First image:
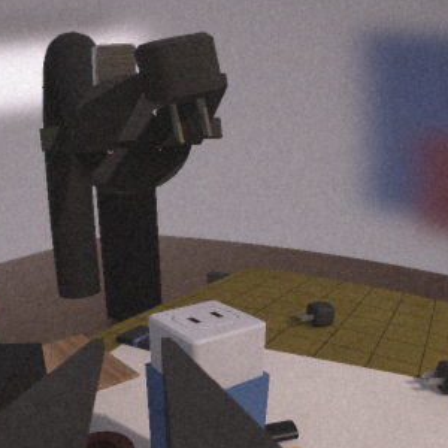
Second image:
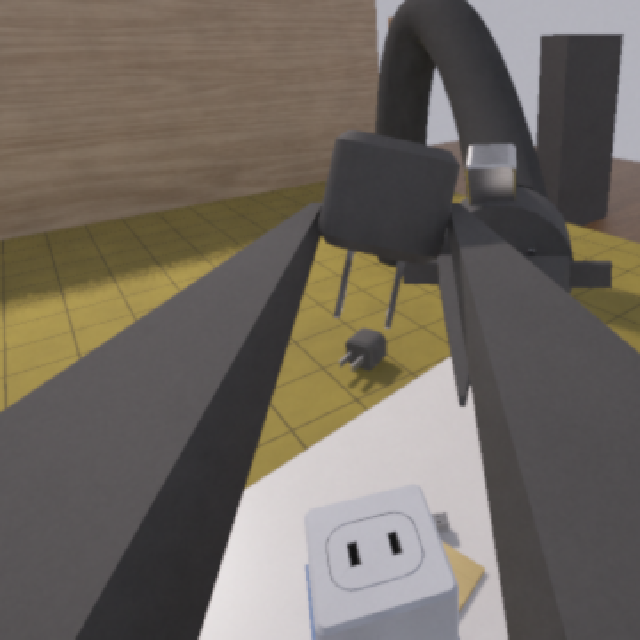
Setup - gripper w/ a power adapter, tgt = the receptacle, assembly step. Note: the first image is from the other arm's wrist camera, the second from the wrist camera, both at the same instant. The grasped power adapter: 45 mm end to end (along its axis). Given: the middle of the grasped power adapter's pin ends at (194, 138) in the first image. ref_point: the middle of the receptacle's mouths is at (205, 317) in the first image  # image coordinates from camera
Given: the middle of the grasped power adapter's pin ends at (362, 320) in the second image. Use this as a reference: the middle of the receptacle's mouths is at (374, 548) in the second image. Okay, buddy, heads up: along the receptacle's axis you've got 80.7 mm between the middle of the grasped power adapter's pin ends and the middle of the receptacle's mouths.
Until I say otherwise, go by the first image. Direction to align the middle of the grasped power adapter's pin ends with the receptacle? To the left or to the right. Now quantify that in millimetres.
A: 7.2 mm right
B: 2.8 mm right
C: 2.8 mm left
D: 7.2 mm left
B

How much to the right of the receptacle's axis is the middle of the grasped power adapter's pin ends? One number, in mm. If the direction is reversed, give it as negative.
-2.8

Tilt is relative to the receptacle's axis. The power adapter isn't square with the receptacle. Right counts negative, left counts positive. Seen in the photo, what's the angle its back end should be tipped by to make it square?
-8.6°

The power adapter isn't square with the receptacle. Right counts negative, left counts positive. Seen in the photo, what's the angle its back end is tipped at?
8.6°

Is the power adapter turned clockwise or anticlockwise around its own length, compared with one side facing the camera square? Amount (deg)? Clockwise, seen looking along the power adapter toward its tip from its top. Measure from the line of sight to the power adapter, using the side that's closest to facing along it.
18.0° anticlockwise

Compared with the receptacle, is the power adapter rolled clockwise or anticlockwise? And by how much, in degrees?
15.4° clockwise

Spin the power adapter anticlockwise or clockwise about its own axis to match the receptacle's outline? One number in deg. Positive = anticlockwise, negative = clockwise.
15.4

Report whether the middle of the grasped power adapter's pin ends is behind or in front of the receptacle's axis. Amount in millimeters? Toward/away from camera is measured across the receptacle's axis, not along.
4.8 mm behind

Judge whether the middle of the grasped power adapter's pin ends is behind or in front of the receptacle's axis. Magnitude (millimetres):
4.8 mm behind

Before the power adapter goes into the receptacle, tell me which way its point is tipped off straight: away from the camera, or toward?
Away
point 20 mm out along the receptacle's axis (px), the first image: (205, 275)
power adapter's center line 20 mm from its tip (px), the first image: (184, 94)
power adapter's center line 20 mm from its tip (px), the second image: (379, 242)
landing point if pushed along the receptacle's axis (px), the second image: (376, 565)
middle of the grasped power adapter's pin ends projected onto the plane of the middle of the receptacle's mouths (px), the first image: (199, 313)

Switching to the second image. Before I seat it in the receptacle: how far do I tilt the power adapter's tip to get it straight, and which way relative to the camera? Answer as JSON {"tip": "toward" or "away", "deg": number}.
{"tip": "away", "deg": 11.7}

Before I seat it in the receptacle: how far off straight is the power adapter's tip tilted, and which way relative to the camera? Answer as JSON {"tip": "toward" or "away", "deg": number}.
{"tip": "toward", "deg": 11.7}

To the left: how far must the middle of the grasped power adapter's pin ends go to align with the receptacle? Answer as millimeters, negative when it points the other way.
0.4

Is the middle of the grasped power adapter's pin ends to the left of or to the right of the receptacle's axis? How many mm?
0.4 mm right

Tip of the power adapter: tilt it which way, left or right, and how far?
15.0° to the right

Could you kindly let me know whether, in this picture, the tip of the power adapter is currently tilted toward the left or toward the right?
The tip is tilted toward the left.
